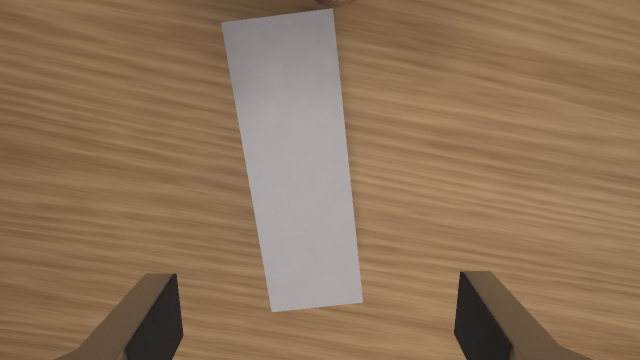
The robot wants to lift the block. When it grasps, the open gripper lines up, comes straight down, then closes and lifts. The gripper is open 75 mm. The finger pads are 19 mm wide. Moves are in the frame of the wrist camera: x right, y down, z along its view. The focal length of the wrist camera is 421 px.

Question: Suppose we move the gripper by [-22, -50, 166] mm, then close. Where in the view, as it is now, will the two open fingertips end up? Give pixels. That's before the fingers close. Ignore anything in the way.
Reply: [229, 156] and [342, 155]

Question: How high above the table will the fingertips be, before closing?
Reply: 14 mm

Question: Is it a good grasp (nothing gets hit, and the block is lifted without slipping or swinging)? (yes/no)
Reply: no
